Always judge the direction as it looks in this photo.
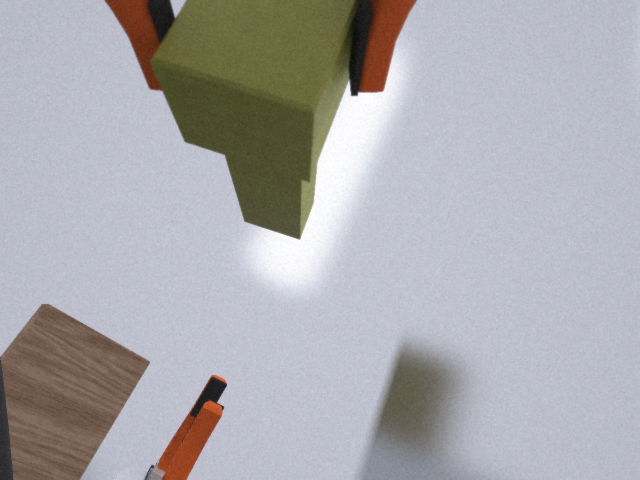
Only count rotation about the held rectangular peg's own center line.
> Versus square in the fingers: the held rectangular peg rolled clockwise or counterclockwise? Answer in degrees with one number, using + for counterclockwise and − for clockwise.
-20
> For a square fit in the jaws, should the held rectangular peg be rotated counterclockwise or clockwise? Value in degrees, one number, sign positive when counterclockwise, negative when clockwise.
20
